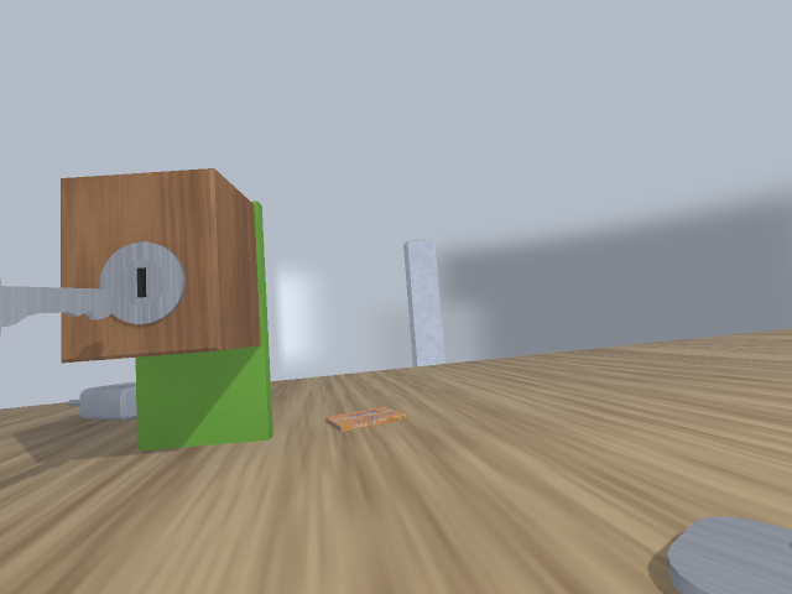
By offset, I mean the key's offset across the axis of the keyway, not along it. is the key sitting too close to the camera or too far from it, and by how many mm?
too far from the camera, 1 mm
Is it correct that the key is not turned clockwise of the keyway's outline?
No
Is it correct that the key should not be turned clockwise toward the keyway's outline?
Yes
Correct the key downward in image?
No
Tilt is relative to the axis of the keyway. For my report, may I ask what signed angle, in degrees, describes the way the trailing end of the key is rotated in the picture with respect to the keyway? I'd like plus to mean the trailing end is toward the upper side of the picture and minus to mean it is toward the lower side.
-5°
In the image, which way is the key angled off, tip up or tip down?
Tip up
